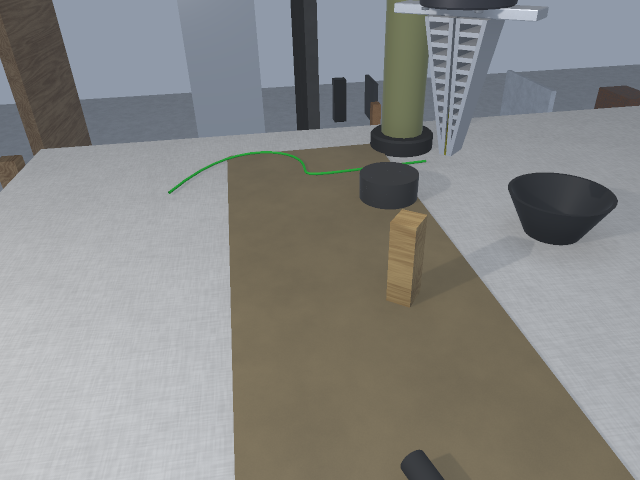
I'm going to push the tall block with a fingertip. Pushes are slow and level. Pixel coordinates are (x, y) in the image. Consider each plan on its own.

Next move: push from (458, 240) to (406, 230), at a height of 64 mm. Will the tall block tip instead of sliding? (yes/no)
yes

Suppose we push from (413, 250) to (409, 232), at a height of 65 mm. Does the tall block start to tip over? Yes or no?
Yes
